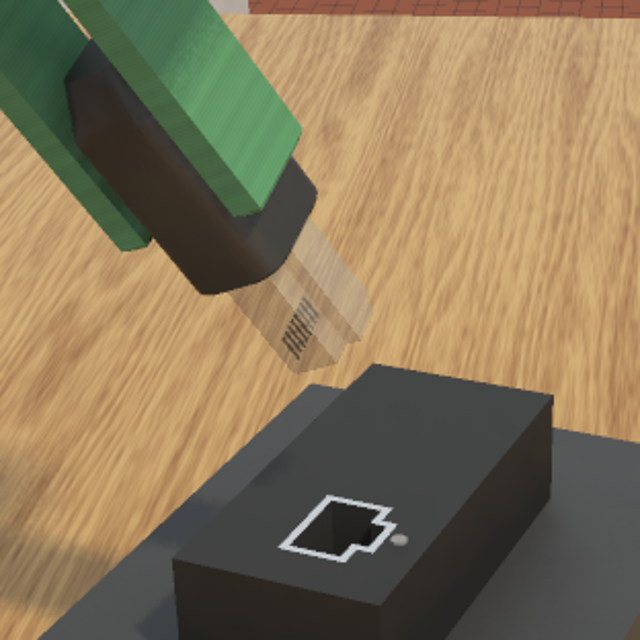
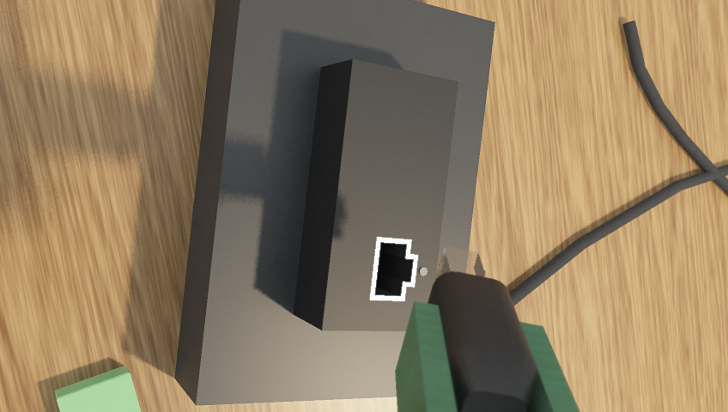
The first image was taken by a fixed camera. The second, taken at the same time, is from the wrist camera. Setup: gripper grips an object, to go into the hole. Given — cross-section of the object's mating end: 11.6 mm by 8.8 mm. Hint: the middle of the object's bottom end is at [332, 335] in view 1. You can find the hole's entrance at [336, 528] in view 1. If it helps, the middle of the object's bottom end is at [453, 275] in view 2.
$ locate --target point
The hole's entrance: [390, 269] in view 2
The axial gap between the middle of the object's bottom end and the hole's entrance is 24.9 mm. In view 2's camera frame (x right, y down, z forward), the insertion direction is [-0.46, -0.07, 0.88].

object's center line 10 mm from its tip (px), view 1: [285, 275]
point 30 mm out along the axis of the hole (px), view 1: [327, 304]
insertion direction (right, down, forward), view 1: [0.03, 0.87, 0.50]
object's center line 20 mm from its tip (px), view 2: [466, 330]
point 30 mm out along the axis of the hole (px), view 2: [471, 293]
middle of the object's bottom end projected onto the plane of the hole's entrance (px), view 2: [389, 257]
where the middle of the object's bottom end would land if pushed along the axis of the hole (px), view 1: [339, 517]
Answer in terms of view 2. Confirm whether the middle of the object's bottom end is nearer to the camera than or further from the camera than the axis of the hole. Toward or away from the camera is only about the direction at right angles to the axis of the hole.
nearer
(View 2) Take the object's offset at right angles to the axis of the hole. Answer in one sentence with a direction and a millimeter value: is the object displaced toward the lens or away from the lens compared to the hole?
It is displaced 1.3 mm toward the lens.
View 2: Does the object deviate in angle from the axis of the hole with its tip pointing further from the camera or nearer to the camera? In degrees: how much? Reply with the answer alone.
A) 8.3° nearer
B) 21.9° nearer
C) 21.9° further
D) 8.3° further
C
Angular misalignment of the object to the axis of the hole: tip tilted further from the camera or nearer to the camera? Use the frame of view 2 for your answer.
further
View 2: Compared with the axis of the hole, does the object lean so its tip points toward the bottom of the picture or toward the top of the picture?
up
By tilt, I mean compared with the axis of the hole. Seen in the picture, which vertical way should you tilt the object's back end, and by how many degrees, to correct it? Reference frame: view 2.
Up, 24.6°
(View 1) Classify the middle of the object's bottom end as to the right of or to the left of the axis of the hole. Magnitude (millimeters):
0.5 mm right
